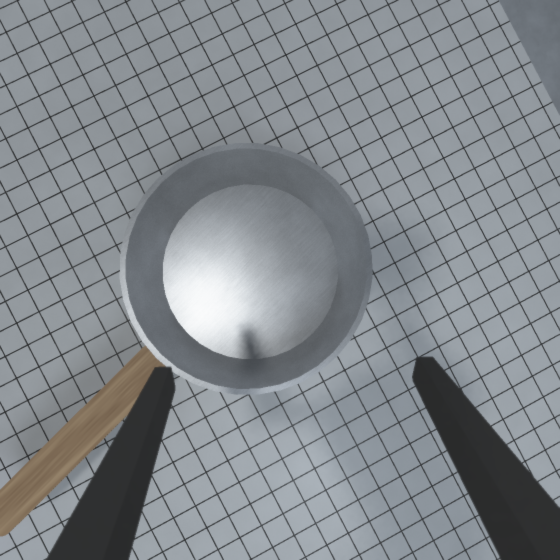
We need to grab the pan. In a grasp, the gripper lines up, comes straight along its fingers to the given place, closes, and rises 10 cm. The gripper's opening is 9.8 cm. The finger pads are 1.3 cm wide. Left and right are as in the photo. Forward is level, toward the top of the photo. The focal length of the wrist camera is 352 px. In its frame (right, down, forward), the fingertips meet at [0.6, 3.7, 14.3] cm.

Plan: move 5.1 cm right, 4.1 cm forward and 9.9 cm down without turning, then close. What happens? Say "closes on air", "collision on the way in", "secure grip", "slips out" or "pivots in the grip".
pivots in the grip

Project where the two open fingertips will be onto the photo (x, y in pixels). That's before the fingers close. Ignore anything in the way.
[287, 280] and [427, 276]

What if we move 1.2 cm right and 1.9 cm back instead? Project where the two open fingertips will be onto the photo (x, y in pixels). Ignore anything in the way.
[204, 423] and [444, 412]

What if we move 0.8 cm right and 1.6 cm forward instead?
[193, 337] and [432, 328]

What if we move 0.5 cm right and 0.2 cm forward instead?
[186, 371] and [426, 362]

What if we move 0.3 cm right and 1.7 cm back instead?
[181, 418] and [422, 408]

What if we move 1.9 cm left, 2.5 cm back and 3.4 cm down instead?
[151, 409] and [348, 401]

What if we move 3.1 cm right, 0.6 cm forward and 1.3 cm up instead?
[249, 368] and [510, 358]

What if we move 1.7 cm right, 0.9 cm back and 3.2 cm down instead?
[225, 378] and [421, 370]

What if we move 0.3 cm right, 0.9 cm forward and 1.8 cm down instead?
[190, 346] and [403, 338]
